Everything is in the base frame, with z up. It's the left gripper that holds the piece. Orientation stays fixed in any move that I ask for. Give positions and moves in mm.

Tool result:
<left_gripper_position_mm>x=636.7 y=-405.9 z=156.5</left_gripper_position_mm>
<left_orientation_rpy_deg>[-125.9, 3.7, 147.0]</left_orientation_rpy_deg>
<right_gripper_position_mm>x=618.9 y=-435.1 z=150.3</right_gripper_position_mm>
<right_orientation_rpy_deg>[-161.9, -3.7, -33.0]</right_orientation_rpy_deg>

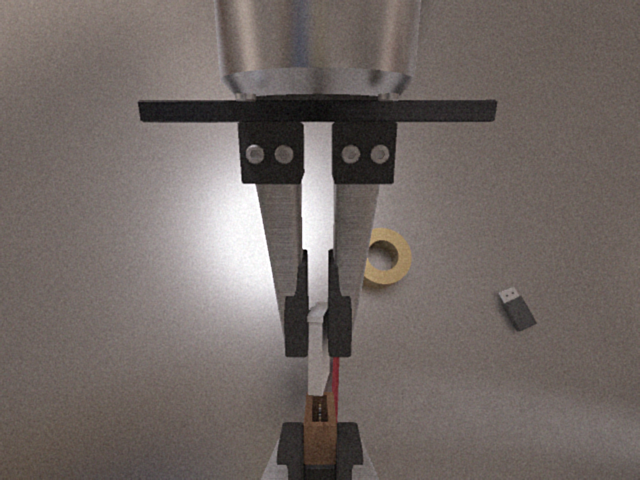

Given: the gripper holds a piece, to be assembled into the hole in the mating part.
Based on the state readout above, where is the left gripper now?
x=636.7 y=-405.9 z=156.5
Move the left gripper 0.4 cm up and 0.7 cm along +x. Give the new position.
x=643.7 y=-405.9 z=160.5
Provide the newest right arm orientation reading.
[-161.9, -3.7, -33.0]
